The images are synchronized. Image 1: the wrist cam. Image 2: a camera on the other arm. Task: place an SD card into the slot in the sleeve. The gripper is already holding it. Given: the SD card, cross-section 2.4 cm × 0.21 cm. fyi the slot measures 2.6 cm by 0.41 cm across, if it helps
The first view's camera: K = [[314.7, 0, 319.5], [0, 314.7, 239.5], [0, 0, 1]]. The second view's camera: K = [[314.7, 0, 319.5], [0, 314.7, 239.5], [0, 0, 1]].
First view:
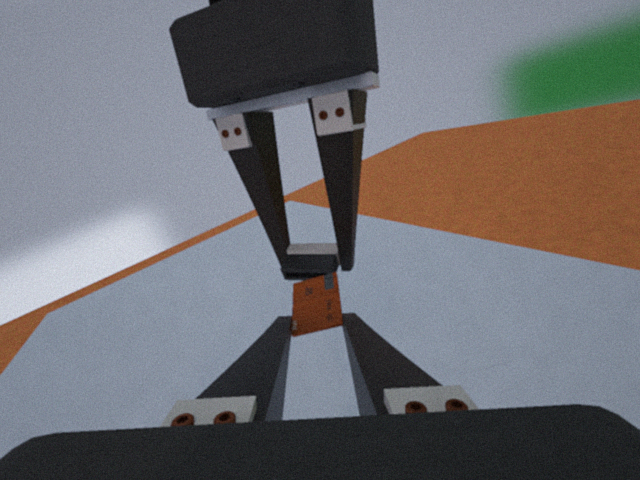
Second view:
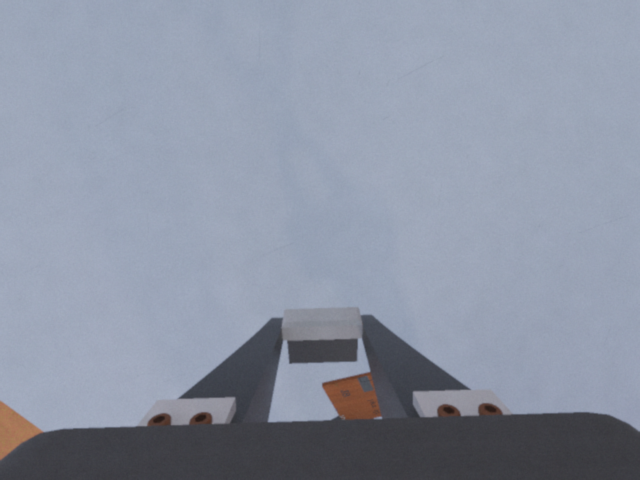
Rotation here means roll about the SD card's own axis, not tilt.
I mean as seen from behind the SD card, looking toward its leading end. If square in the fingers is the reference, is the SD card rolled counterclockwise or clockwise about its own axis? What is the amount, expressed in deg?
counterclockwise, 17 degrees

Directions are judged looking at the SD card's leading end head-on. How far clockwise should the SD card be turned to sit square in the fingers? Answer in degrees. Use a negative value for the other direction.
-17

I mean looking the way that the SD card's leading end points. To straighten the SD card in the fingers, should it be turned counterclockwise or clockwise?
clockwise

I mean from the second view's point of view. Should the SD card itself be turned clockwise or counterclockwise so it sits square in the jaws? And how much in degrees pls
counterclockwise, 17 degrees
